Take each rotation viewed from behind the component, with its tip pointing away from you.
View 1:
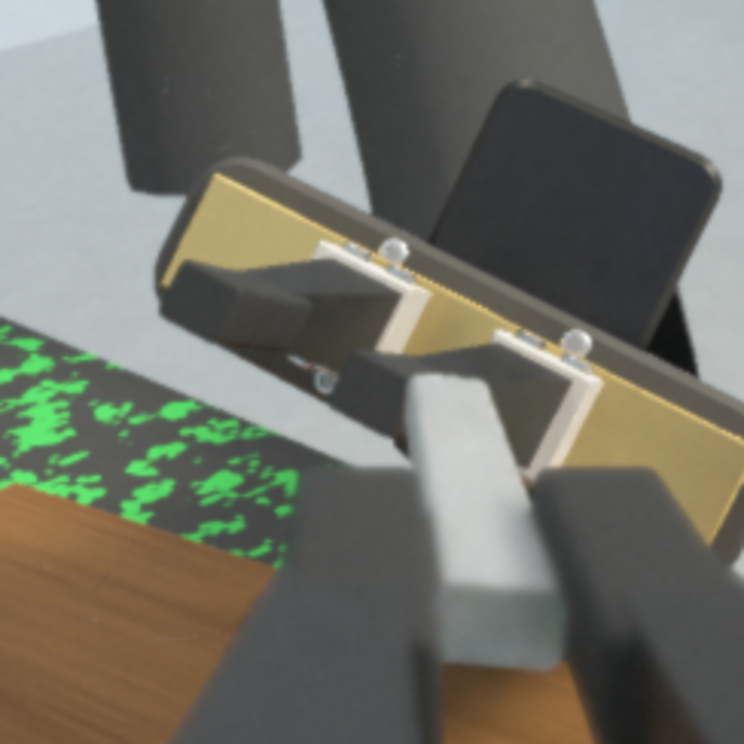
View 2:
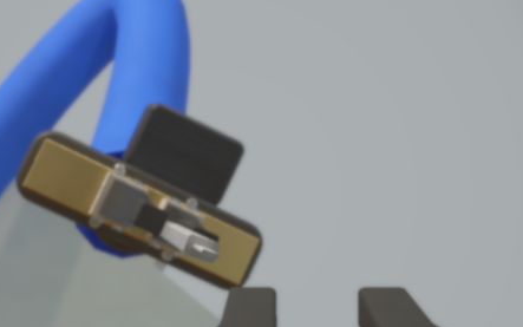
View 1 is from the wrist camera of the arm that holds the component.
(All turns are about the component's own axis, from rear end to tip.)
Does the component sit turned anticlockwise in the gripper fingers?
no

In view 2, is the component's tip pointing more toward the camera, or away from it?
toward
